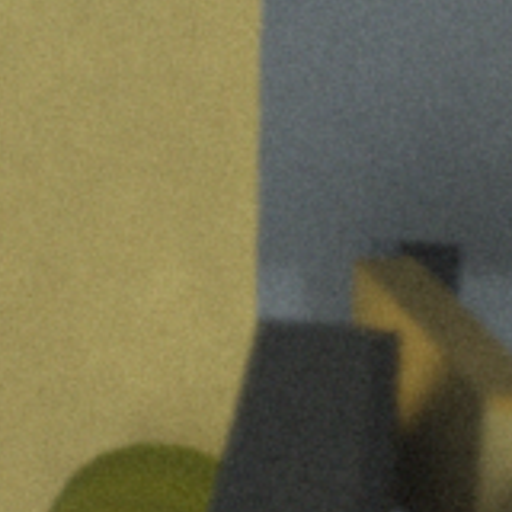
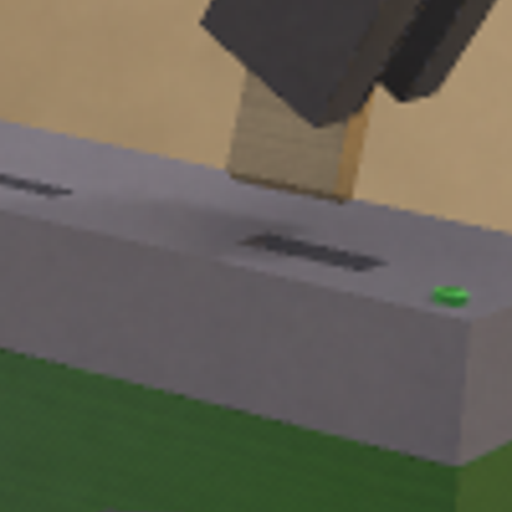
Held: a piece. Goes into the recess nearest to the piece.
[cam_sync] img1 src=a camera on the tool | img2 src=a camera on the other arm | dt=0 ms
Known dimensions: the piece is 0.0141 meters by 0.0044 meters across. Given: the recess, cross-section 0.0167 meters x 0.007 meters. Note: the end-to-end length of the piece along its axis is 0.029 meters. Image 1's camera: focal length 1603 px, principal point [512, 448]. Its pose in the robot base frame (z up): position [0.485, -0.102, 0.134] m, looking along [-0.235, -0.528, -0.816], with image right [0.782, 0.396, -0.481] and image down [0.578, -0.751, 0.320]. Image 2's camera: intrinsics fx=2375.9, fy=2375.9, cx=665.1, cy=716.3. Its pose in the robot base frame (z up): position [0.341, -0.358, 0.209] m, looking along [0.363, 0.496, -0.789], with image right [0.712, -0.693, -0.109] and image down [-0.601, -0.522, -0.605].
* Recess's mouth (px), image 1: [412, 342]
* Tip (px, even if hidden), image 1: [376, 345]
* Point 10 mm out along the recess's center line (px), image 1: [411, 389]
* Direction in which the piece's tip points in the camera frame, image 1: [-0.36, -0.39, 0.85]
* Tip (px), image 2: [287, 191]
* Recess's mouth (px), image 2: [312, 252]
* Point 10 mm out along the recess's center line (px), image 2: [318, 165]
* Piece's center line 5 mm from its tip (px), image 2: [296, 147]
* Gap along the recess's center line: 6.9 mm
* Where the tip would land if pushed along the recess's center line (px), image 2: [283, 252]
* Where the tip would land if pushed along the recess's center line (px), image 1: [378, 314]

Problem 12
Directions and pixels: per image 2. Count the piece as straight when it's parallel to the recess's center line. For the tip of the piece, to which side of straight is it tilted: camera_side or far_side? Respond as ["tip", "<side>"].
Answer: ["tip", "camera_side"]

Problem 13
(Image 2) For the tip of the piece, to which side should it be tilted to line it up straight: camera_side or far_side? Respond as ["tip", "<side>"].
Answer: ["tip", "far_side"]

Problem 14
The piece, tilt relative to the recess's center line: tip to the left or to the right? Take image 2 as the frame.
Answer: Left

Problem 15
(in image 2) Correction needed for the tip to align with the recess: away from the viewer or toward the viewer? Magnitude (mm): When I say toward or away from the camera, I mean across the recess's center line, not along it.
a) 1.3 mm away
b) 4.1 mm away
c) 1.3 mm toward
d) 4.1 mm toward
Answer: a

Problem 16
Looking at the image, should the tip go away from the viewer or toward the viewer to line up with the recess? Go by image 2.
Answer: Away
